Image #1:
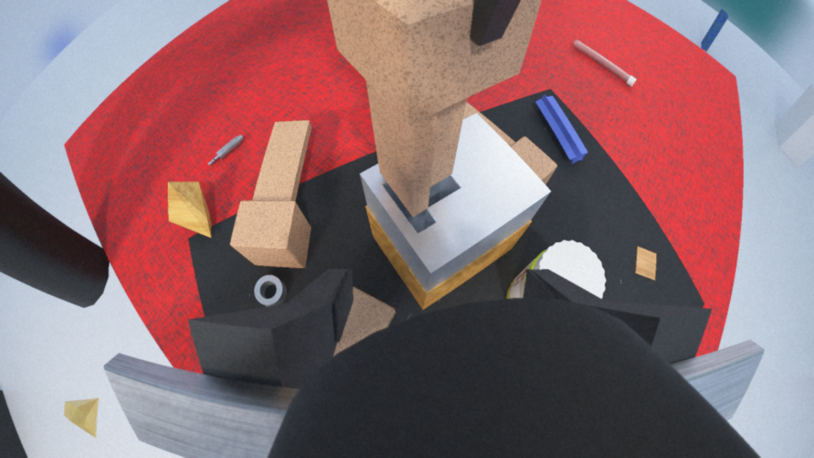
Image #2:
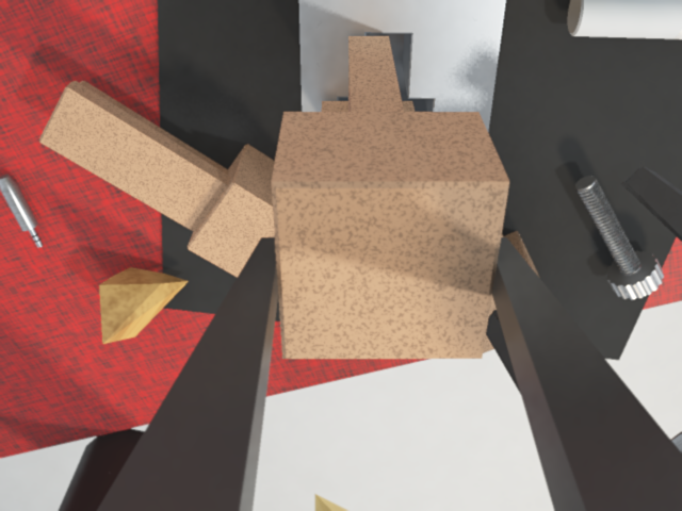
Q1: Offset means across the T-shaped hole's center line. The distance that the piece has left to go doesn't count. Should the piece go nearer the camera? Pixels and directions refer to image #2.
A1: No
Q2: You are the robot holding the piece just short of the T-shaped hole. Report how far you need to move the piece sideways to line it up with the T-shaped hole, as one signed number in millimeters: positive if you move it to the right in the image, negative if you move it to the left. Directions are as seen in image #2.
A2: +7.0 mm
